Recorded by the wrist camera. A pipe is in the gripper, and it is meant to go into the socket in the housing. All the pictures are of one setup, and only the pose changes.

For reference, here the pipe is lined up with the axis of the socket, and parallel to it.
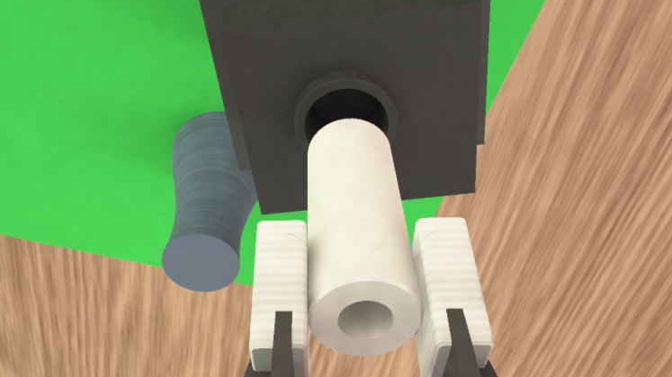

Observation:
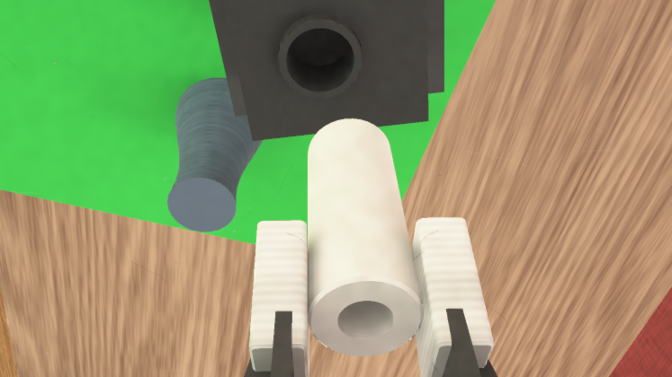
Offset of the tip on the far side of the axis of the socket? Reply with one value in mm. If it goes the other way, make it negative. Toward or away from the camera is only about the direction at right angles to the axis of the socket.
-1.1
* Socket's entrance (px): (320,60)
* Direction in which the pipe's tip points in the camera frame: [0.00, -0.59, 0.81]
